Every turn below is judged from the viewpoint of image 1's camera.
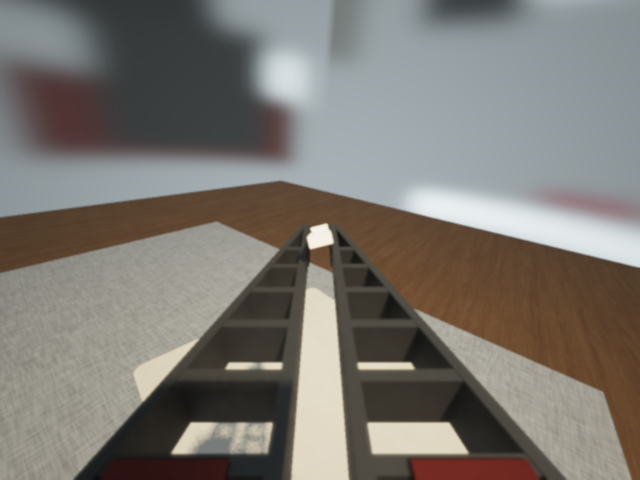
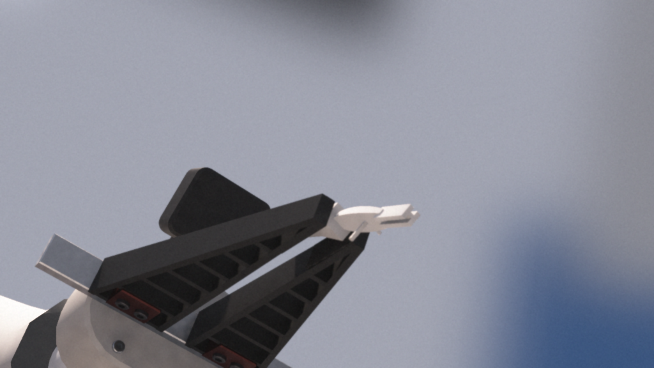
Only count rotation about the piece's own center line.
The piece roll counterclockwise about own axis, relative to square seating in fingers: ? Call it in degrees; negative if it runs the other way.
14
